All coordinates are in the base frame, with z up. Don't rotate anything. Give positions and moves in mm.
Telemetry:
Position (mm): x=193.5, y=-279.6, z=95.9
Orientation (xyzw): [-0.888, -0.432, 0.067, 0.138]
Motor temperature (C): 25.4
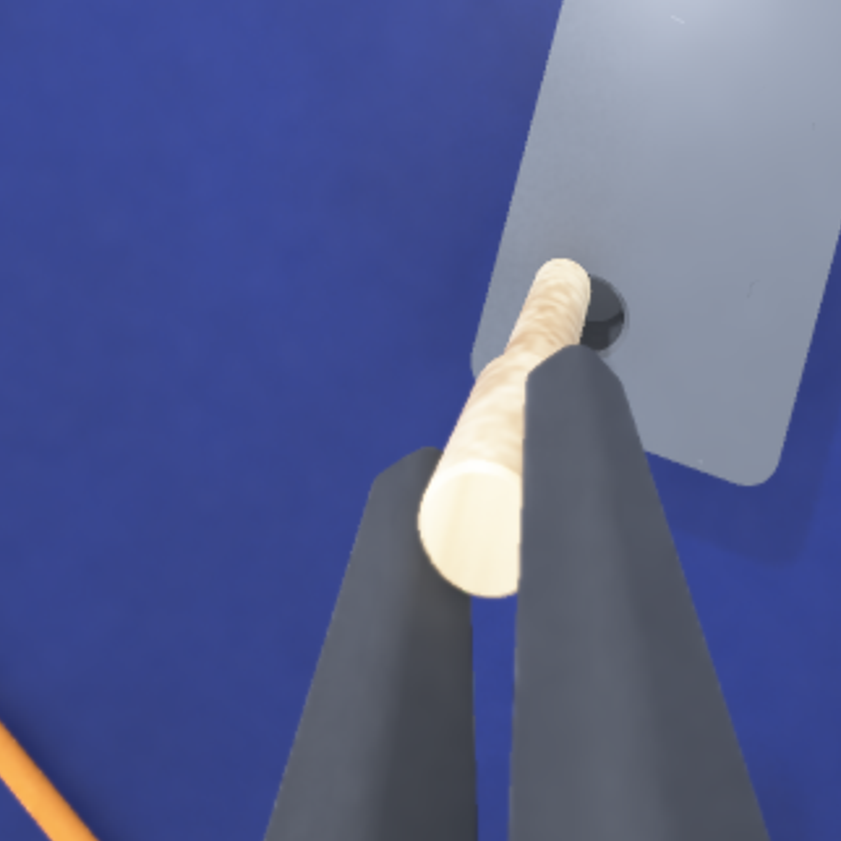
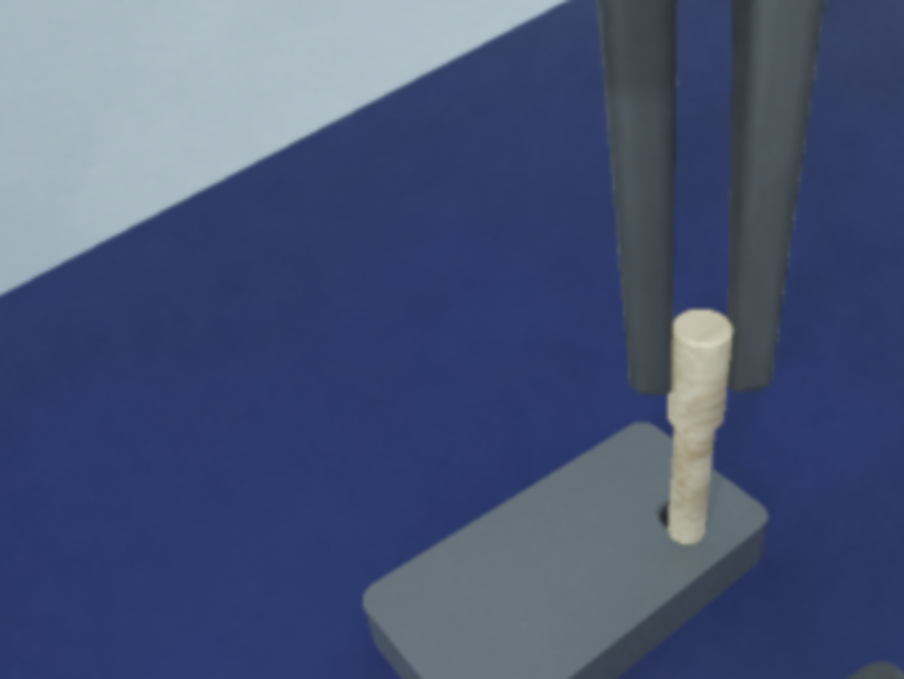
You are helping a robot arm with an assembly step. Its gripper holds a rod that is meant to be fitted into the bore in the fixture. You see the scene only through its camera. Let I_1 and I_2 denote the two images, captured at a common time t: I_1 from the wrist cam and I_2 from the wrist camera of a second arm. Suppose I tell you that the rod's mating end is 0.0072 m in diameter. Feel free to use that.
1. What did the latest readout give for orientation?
[-0.888, -0.432, 0.067, 0.138]
